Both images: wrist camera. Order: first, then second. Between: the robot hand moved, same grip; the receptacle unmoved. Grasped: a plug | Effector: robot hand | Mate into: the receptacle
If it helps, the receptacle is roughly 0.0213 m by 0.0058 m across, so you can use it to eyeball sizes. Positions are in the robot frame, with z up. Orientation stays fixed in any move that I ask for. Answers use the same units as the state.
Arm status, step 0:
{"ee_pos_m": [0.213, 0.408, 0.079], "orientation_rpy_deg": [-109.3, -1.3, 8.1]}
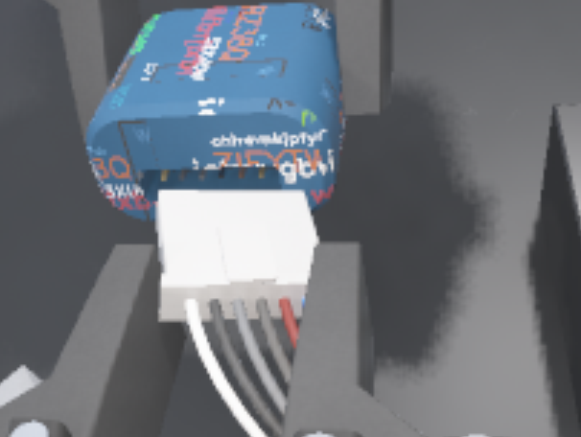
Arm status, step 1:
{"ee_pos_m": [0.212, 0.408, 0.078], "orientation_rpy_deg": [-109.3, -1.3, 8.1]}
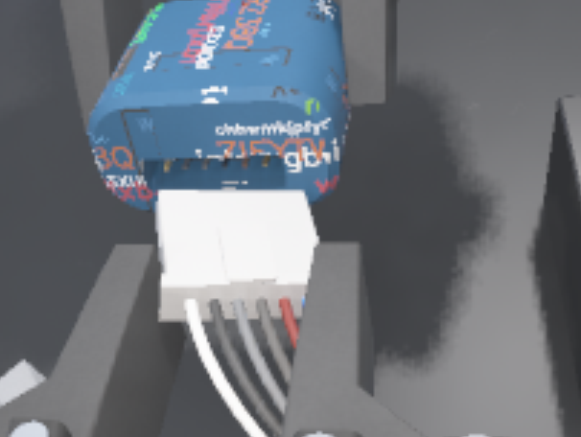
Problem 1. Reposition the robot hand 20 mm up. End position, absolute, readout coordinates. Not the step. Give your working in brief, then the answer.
Now at [0.212, 0.408, 0.078]
Move by [0.000, 0.000, 0.020]
x: 0.212 + 0.000 = 0.212
y: 0.408 + 0.000 = 0.408
z: 0.078 + 0.020 = 0.098
So: [0.212, 0.408, 0.098]
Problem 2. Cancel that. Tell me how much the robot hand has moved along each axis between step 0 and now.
[-0.001, 0.000, -0.001]
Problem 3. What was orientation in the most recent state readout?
[-109.3, -1.3, 8.1]
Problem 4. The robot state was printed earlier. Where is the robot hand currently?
[0.212, 0.408, 0.078]
